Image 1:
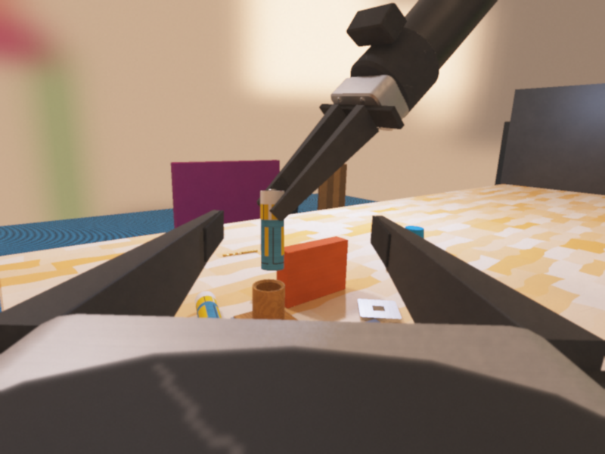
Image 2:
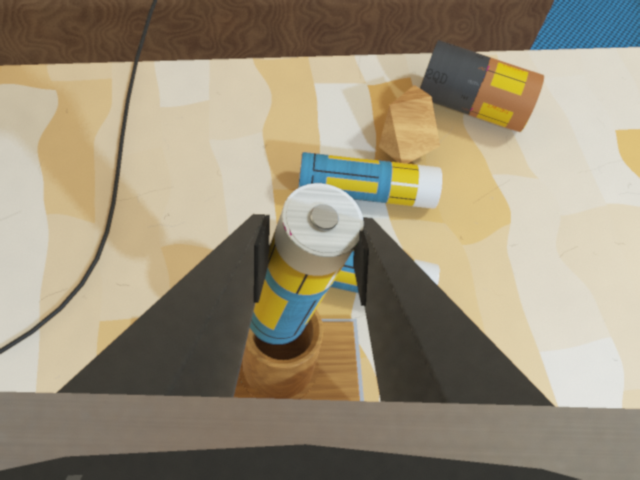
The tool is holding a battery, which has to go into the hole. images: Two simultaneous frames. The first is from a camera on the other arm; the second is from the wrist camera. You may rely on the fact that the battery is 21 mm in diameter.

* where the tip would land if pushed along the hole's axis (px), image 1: [272, 285]
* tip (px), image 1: [272, 268]
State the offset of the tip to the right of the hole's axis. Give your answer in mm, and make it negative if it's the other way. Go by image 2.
-2.9
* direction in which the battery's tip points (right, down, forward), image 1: [-0.01, 0.99, 0.10]
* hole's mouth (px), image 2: [283, 328]
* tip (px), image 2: [276, 315]
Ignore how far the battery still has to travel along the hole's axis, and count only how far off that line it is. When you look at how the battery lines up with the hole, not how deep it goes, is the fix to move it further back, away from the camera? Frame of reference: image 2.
Yes
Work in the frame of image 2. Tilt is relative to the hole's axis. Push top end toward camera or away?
away
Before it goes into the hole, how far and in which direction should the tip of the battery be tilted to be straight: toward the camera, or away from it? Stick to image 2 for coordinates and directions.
3° toward the camera
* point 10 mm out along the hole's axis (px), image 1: [268, 274]
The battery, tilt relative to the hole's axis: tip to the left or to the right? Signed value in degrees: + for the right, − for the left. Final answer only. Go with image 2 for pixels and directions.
-8
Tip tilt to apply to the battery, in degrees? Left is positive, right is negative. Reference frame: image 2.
-8°
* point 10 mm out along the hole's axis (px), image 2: [284, 317]
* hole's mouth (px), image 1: [268, 285]
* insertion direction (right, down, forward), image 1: [-0.03, 0.97, 0.24]
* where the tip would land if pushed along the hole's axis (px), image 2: [274, 333]
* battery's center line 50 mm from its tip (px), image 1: [272, 213]
